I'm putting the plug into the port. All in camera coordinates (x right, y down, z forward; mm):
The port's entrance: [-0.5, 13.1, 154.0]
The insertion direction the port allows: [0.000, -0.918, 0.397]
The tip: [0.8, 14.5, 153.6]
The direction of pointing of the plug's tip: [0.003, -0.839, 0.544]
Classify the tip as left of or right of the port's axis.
right

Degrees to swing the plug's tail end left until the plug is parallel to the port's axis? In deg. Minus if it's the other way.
0

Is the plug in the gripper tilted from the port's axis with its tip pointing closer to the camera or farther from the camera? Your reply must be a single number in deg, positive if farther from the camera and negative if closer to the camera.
10
